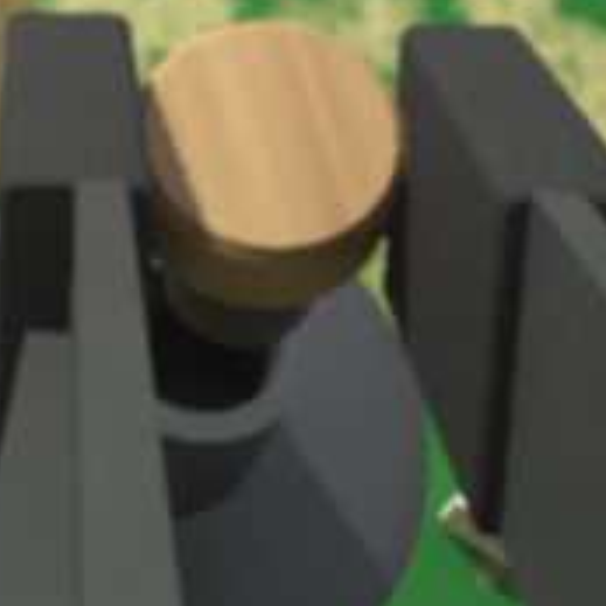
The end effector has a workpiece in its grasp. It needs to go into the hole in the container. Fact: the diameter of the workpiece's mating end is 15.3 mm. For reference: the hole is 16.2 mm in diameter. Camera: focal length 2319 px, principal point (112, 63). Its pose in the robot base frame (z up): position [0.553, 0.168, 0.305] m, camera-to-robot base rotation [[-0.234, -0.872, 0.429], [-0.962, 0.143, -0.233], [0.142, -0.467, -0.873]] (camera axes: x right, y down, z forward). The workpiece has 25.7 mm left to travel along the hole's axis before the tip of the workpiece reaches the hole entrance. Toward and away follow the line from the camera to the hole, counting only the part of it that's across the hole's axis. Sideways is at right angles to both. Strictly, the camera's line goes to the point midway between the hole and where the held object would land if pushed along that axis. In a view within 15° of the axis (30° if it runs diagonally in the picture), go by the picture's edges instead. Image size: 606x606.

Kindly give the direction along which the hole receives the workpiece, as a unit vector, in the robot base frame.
[0.00, 0.00, -1.00]
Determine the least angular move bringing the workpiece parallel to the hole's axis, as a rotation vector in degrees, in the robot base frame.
[5, -5, 0]
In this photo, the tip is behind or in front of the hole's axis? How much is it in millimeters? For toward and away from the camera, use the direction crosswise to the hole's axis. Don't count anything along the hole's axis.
in front, 5.0 mm
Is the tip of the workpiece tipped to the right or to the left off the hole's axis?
right
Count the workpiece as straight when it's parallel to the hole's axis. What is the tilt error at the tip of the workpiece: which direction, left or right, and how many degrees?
Right, 6°
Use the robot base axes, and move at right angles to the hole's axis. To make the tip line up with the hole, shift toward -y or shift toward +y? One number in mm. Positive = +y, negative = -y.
-2.4
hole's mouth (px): (201, 334)
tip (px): (240, 277)
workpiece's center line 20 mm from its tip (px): (264, 164)
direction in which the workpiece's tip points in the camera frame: [-0.05, 0.52, 0.85]
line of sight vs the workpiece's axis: 27 degrees
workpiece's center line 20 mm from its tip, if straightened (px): (289, 179)
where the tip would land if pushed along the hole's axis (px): (189, 381)
